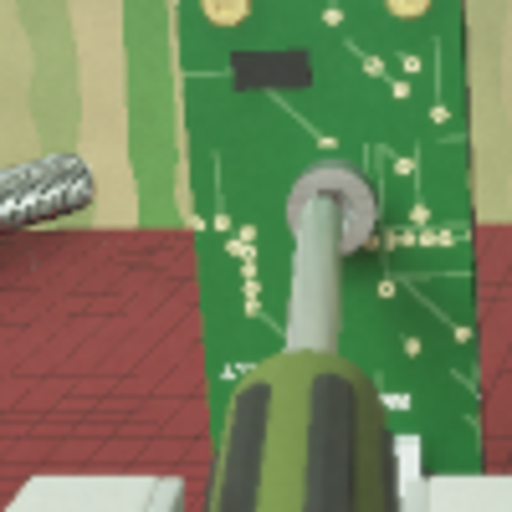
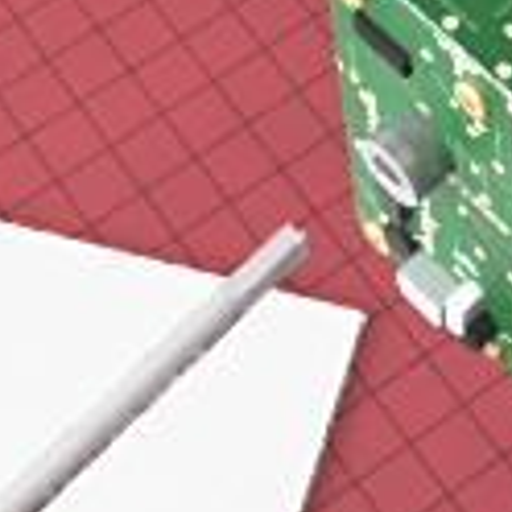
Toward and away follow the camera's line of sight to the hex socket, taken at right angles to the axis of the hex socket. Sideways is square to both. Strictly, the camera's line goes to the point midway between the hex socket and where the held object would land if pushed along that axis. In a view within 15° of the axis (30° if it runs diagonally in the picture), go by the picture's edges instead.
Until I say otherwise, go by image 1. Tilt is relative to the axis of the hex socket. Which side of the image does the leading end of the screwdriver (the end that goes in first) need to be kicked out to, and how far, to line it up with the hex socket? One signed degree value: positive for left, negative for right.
-3°

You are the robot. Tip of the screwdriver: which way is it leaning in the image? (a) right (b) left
b

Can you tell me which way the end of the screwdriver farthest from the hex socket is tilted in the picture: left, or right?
Right

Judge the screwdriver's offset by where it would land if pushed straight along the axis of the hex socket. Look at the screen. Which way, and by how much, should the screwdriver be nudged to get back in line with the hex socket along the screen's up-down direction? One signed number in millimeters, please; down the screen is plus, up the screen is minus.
+2 mm

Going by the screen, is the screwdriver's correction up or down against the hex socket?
The correction is down on the screen.

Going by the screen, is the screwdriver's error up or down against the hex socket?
The error is up on the screen.
